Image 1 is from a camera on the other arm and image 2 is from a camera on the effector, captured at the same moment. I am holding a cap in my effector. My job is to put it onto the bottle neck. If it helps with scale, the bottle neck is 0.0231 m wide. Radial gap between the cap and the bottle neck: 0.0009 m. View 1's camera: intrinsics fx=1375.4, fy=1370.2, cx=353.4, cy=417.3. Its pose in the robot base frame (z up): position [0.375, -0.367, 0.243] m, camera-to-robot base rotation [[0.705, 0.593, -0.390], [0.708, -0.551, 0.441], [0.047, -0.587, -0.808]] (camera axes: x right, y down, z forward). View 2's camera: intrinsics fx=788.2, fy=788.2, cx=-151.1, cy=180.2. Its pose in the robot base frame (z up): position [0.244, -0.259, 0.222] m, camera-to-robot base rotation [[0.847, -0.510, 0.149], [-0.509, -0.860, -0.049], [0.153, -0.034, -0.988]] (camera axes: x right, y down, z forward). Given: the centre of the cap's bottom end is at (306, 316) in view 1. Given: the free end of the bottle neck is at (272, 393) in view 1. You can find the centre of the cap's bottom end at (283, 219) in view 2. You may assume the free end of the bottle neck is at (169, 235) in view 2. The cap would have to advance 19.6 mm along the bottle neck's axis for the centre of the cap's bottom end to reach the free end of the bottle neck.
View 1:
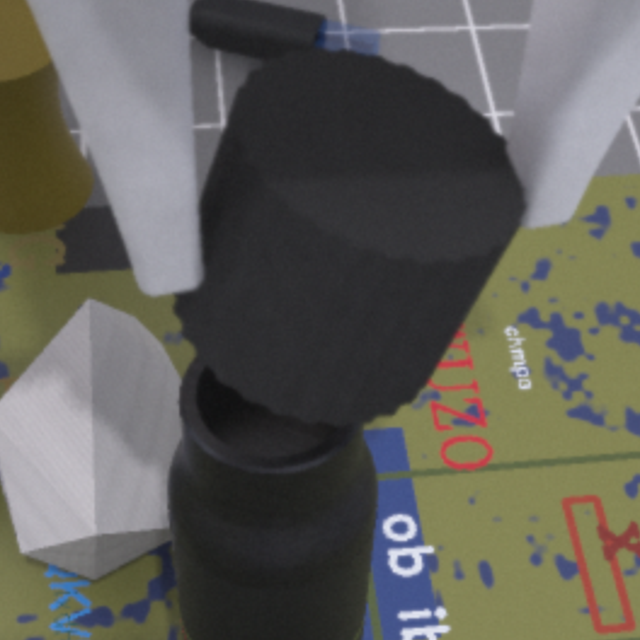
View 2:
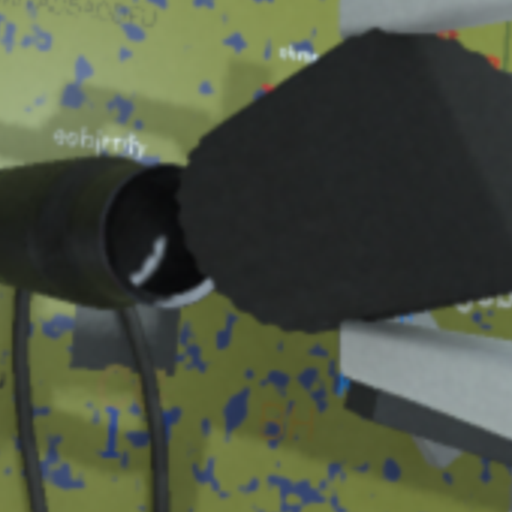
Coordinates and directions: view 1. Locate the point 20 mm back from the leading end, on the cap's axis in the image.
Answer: (368, 183)
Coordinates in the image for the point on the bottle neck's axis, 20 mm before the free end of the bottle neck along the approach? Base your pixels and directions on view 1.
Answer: (272, 286)
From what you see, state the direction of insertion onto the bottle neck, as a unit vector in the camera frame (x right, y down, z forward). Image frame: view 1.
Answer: [-0.05, 0.59, 0.81]
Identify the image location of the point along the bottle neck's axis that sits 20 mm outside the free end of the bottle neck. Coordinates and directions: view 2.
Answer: (253, 241)
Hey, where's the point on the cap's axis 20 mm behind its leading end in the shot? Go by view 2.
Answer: (404, 168)
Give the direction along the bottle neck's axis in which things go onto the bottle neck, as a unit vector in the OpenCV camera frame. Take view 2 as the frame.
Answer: [-0.15, 0.03, 0.99]
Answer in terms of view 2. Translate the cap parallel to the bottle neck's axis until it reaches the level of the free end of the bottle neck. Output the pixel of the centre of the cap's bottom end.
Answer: (197, 217)
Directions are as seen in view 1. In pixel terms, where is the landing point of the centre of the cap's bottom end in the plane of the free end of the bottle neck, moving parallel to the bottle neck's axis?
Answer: (303, 420)
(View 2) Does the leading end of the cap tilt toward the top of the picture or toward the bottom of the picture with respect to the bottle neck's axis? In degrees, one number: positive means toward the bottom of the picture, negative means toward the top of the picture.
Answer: 17
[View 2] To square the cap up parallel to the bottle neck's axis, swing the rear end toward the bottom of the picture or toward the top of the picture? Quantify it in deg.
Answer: Down, 17°
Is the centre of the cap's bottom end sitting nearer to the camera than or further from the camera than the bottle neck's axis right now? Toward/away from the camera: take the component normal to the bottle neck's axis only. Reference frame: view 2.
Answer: Further
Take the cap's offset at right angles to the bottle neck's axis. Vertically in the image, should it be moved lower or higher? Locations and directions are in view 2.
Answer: Lower
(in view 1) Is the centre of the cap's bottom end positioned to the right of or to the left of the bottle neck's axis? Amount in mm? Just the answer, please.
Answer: Right, 4 mm
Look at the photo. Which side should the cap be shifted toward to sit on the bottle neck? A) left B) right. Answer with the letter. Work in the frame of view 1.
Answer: A
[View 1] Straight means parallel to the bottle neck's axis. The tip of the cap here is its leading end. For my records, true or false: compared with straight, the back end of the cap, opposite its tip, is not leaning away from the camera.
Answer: False
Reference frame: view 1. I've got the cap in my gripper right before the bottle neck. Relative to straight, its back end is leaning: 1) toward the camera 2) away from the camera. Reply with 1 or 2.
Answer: 2
